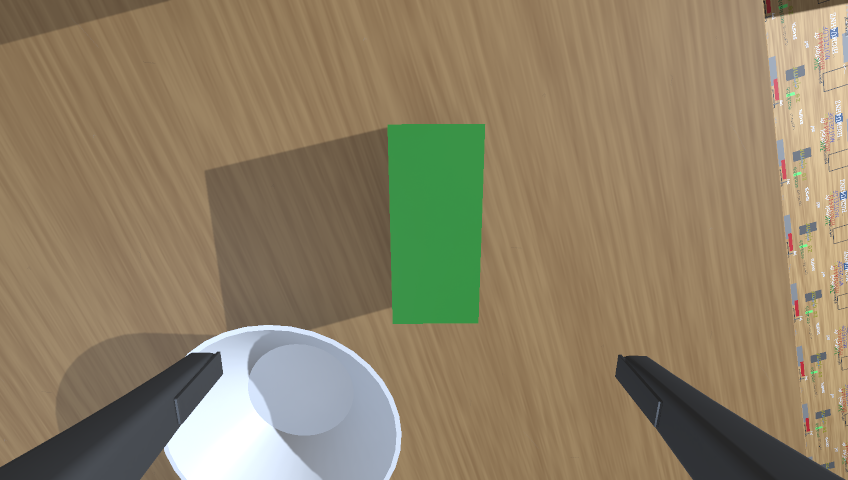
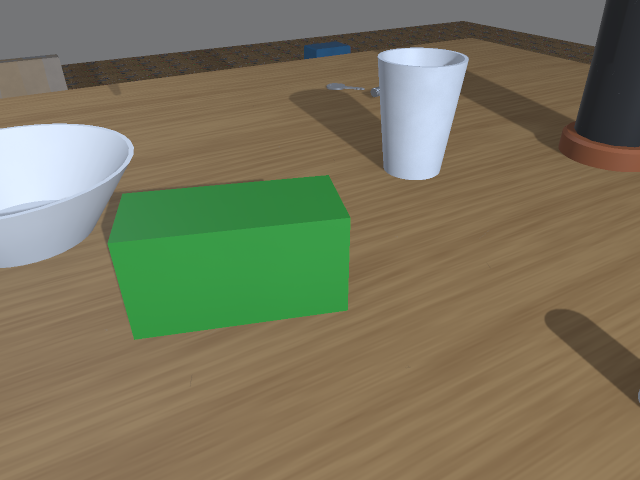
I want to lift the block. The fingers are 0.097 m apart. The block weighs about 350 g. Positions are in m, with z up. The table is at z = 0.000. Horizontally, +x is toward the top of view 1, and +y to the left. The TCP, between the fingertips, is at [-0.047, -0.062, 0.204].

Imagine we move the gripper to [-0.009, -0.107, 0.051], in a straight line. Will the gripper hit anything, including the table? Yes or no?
Yes

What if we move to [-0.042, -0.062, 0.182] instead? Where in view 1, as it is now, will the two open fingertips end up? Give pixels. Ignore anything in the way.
[252, 305] and [581, 308]

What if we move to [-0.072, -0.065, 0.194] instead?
[259, 420] and [598, 422]

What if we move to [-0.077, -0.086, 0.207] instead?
[323, 471] and [698, 473]

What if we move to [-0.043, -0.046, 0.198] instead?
[165, 334] and [542, 337]
